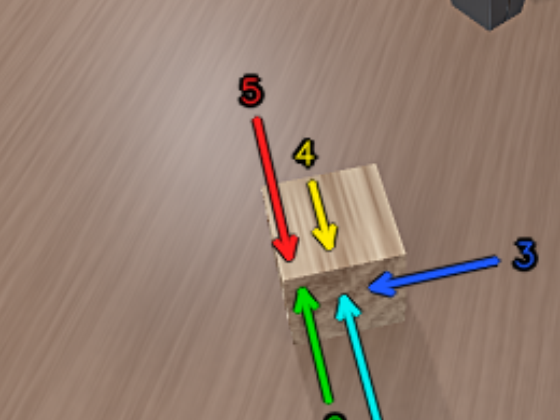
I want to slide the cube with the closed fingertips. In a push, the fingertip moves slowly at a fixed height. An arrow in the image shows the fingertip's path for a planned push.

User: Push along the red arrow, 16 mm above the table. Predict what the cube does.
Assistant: It slides, and turns counterclockwise by about 35° (seen from above).
